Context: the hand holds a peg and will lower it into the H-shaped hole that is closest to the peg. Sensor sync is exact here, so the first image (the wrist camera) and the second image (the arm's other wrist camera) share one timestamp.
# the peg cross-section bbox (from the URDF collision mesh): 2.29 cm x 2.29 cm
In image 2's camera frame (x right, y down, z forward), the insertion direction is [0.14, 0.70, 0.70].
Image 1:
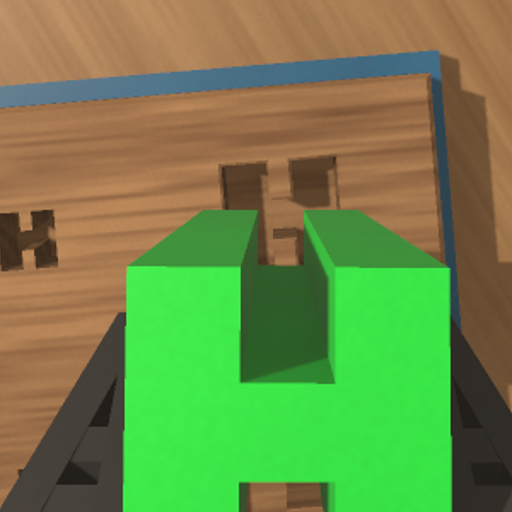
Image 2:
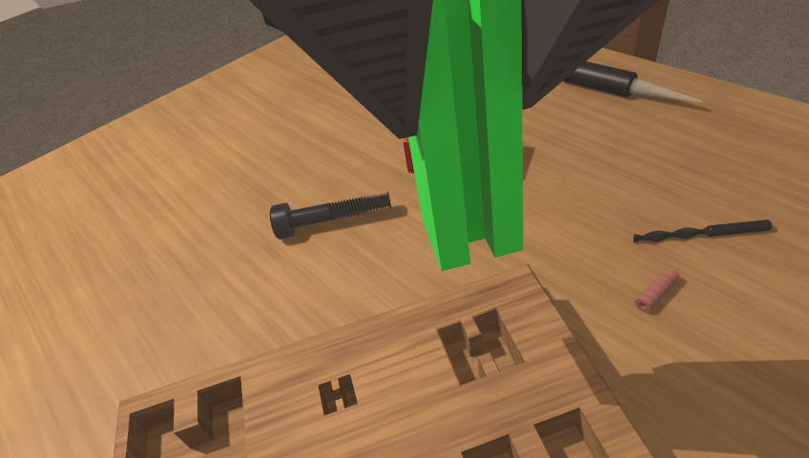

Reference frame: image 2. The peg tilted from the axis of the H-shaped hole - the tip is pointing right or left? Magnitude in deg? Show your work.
Tip at (470, 234)
50 mm back along its center line: (454, 69)
If it were straight, that would be at (459, 77)
The difference has a component of 5.0 px left
At about 4.55 px/mm, that's 5.0 / 4.55 = 1.1 mm
Its tail end leans asin(1.1 / 50) = 1° that way, so its tip points right
Final answer: Right, 1°
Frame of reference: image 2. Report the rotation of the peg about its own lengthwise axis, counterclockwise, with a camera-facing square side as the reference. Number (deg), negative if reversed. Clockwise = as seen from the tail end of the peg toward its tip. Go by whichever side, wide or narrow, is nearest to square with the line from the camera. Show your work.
Across its tip, its midline runs from (431, 243) to (508, 224)
Square to the camera, that would run from (430, 237) to (510, 230)
So it's rolled about 13° counterclockwise
Final answer: 13
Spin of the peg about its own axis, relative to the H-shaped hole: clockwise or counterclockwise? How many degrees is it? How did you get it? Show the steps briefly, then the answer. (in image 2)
Across its tip, its midline runs from (431, 243) to (508, 224)
Matched to the H-shaped hole, that would run from (432, 246) to (507, 222)
So it's rolled about 5° clockwise
Final answer: Clockwise, 5°
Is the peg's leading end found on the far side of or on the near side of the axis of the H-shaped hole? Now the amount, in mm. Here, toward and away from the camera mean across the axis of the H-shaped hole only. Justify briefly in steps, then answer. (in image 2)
Tip at (470, 234), H-shaped hole at (479, 344)
Gap along the axis ≈ 60.7 mm
Pushed straight in, it lands at (477, 347)
Its miss has a component of 2.7 px to the near side
Scale that way ≈ 2.39 px/mm
Offset = 2.7 / 2.39 = 1.1 mm
Final answer: Near side, 1.1 mm
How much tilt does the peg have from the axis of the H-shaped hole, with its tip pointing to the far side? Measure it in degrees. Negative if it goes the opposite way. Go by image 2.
-5
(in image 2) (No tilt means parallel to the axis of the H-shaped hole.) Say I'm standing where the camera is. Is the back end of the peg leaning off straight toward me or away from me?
Away
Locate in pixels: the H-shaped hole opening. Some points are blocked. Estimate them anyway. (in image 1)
(283, 219)
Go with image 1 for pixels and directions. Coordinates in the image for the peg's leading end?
(280, 288)
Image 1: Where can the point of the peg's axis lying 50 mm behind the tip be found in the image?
(284, 365)
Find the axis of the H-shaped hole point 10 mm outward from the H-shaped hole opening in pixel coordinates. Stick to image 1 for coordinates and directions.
(283, 226)
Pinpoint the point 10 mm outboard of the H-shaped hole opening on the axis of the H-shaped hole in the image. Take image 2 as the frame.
(478, 329)
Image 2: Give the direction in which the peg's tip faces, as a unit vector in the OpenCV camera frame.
[0.16, 0.76, 0.63]
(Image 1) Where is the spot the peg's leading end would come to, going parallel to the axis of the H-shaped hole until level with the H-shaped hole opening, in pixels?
(278, 223)
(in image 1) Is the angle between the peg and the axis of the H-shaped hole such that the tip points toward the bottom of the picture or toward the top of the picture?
Down
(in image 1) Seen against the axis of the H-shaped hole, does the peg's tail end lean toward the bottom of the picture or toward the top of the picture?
Up
